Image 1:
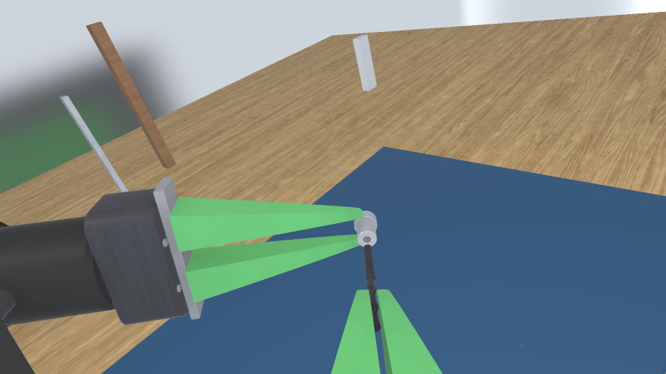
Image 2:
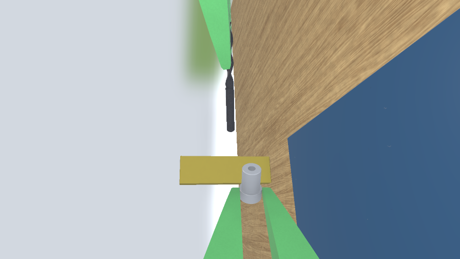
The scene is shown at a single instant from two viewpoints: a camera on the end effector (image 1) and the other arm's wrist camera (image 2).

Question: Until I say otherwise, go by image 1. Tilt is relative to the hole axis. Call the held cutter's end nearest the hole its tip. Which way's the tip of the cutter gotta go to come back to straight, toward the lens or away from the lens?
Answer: Toward
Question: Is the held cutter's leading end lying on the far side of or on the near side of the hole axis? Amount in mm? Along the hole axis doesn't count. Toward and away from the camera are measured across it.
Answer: Near side, 14.1 mm
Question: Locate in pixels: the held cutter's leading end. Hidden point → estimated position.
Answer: (367, 247)
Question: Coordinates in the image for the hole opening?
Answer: (367, 239)
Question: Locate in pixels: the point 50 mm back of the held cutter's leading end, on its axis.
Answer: (374, 311)
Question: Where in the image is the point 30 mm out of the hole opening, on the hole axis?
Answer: (370, 269)
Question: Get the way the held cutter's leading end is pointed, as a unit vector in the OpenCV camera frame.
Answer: [0.02, -0.41, 0.91]
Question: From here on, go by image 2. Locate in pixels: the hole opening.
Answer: (251, 168)
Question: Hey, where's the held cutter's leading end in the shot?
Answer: (230, 130)
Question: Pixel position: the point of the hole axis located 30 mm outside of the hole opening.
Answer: (254, 128)
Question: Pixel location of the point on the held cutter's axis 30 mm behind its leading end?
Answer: (229, 82)
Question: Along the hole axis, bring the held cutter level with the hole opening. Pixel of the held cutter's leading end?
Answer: (230, 169)
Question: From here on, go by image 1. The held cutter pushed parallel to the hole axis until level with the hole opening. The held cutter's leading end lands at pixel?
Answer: (364, 220)
